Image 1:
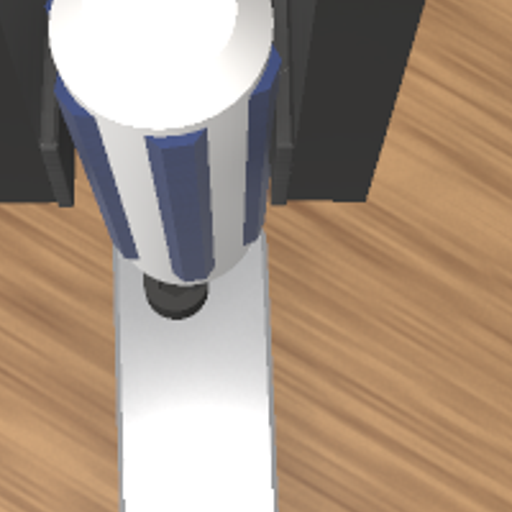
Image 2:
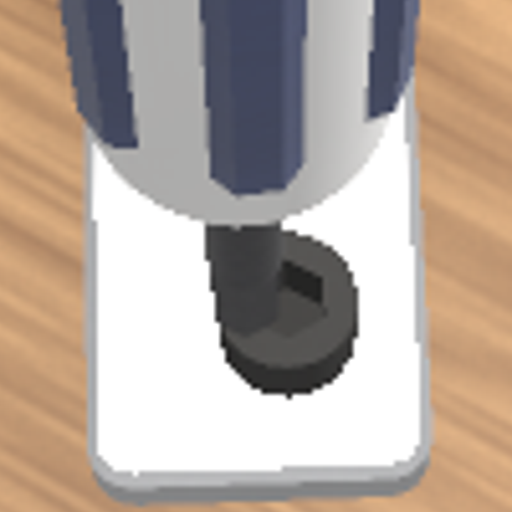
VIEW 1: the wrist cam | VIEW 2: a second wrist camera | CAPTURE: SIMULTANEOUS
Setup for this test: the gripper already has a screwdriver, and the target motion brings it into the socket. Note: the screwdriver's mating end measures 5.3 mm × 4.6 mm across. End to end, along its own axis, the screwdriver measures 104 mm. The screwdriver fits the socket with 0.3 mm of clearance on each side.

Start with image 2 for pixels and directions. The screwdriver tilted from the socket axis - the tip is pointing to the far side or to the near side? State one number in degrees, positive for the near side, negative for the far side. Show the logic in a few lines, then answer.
If it were straight, the screwdriver would be seen about 19° from end-on
It's seen about 20° from end-on
Its tail end leans 20 - 19 = 1° to the far side, so its tip points to the near side
Final answer: 1
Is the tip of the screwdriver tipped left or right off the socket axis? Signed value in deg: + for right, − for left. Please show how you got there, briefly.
Tip at (245, 304)
30 mm back along its center line: (240, 134)
If it were straight, that would be at (232, 143)
The difference has a component of 8.4 px right
At about 16.39 px/mm, that's 8.4 / 16.39 = 0.5 mm
Its tail end leans asin(0.5 / 30) = 1° that way, so its tip points left
Final answer: -1
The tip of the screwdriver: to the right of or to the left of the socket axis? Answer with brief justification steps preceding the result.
Tip at (245, 304), socket at (286, 298)
Gap along the axis ≈ 0.2 mm
Pushed straight in, it lands at (245, 305)
Its miss has a component of 41.1 px left
Scale that way ≈ 14.05 px/mm
Offset = 41.1 / 14.05 = 2.9 mm
Final answer: Left
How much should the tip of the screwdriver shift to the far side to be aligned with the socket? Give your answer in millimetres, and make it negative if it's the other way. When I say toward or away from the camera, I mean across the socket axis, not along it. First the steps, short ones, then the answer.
Image 2: tip at (245, 304), socket at (286, 298)
Image 1: tip at (194, 275), socket at (175, 278)
Let g be the gap along the axis, d the offset away from image 2's camera, and s the offset to the right in image 2
s ≈ -2.9 mm
In image 2 it looks -0.3 mm out along the axis: 0.33 g + 0.94 d + 0.02 s = -0.3
In image 1 it looks 0.2 mm out along the axis: 0.22 g - 0.97 d + 0.05 s = 0.2
Solving: g = 0.2 mm, d = -0.3 mm
Final answer: 0.3
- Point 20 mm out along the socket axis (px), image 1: (172, 247)
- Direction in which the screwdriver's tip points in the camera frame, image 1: [0.02, 0.12, 0.99]
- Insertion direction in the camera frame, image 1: [0.00, 0.14, 0.99]
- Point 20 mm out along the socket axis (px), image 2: (282, 196)
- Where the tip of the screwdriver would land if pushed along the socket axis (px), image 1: (194, 275)
